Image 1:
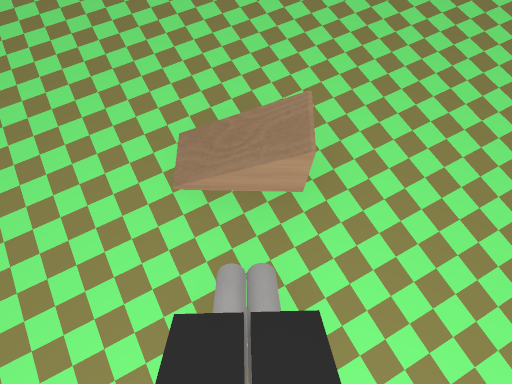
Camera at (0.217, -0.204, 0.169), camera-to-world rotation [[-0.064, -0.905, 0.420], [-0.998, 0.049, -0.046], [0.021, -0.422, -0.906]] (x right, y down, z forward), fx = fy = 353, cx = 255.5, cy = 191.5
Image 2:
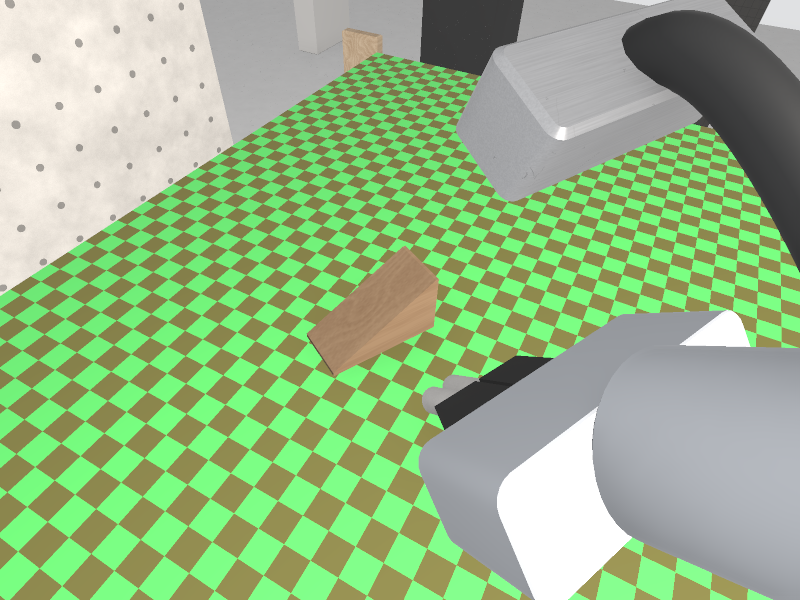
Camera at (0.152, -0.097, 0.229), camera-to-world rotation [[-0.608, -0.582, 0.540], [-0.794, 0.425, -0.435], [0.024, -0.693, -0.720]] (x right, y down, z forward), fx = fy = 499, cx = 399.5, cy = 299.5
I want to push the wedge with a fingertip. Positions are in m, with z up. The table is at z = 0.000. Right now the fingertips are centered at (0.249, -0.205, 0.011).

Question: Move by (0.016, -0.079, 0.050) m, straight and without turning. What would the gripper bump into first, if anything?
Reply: Nothing

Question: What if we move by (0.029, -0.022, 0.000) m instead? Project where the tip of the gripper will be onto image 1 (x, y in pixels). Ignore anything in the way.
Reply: (289, 213)

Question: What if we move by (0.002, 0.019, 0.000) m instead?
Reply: (203, 273)
